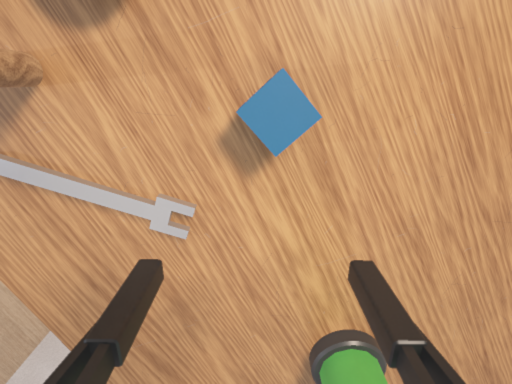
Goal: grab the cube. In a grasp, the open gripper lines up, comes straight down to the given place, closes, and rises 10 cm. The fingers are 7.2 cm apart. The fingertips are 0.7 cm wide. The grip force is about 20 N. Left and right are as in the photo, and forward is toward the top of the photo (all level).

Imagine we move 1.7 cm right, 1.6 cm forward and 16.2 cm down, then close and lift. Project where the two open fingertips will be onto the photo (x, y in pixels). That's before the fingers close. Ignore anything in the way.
(235, 146) and (315, 147)

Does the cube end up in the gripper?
No.
